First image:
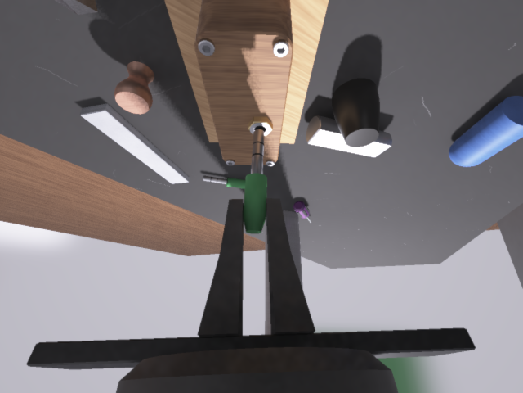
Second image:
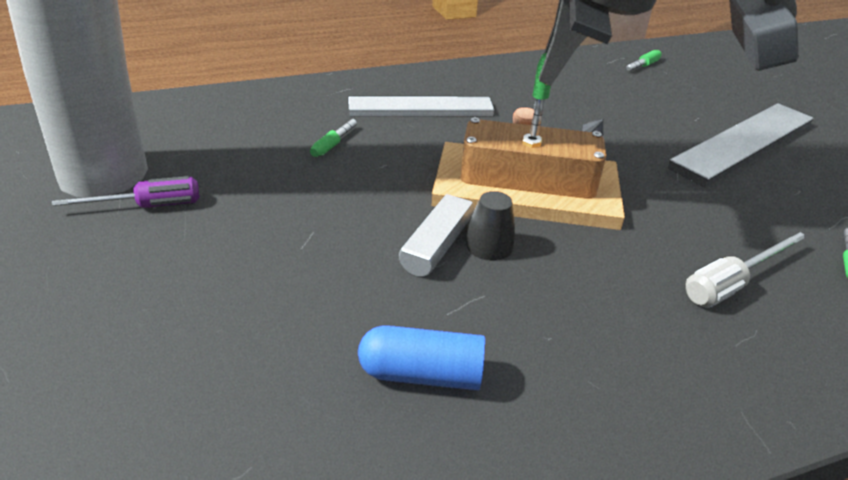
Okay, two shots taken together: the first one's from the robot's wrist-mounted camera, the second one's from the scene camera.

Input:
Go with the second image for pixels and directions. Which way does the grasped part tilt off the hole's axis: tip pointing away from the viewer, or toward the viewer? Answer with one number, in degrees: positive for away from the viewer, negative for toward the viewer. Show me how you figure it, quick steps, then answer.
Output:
If it were straight, the grasped part would be seen about 62° from end-on
It's seen about 64° from end-on
Its back end leans 64 - 62 = 2° away from the viewer, so its tip points toward the viewer
=> -2
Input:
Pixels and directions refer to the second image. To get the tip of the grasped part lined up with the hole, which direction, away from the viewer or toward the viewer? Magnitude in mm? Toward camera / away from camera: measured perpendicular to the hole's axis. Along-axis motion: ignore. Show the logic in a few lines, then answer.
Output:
The second image: tip at [534, 135], hole at [532, 138]
The first image: tip at [259, 131], hole at [260, 129]
Let g be the gap along the axis, d the offset away from the second image's camera, and s the offset to the right in the second image
s ≈ 0.8 mm
In the second image it looks 2.2 mm out along the axis: 0.88 g + 0.48 d = 2.2
In the first image it looks -0.7 mm across the axis (right is positive): -1.0 d + 0.06 s = -0.7
Solving: g = 2.1 mm, d = 0.7 mm
=> 0.7 mm toward
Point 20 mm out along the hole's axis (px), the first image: [260, 159]
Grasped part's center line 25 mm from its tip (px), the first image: [256, 169]
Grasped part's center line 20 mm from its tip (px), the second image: [538, 109]
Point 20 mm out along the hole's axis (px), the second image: [536, 112]
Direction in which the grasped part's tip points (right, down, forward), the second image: [-0.05, 0.81, 0.59]
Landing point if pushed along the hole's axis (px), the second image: [533, 137]
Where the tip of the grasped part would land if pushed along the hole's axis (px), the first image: [259, 128]
